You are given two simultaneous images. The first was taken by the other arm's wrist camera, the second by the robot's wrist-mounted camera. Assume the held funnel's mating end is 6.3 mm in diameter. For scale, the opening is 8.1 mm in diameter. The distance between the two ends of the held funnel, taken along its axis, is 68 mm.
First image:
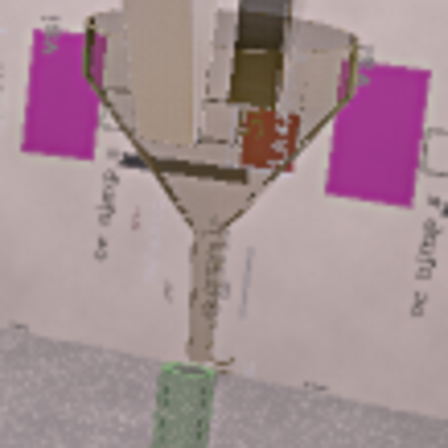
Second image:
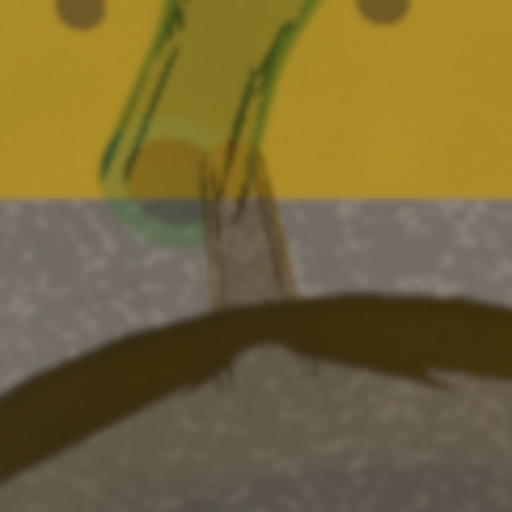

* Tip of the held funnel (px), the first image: (199, 357)
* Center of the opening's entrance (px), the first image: (188, 369)
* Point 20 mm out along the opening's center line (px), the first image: (199, 277)
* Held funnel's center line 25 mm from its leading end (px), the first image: (207, 243)
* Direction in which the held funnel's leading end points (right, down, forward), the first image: [-0.05, 0.88, 0.48]
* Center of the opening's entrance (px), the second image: (173, 182)
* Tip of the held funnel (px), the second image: (232, 168)
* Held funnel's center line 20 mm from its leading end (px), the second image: (256, 311)
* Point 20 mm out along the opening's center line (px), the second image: (124, 325)
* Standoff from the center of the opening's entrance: 4.2 mm
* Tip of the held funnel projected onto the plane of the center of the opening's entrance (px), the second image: (240, 142)
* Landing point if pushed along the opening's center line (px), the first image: (196, 377)
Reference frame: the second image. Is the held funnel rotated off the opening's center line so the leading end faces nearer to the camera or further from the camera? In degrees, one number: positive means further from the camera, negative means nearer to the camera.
+5
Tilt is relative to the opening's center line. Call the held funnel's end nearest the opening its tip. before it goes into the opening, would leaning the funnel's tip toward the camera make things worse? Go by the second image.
no
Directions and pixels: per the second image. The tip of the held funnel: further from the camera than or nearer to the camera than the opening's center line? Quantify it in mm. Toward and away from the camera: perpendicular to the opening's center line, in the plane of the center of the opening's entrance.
Nearer, 5.4 mm
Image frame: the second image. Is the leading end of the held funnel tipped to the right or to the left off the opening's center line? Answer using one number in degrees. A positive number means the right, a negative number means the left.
-12
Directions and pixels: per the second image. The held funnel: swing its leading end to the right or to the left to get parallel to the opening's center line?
Right
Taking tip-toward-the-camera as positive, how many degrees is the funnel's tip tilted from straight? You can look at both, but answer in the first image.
-12 degrees
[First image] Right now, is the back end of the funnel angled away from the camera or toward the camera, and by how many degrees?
Toward the camera, 12 degrees
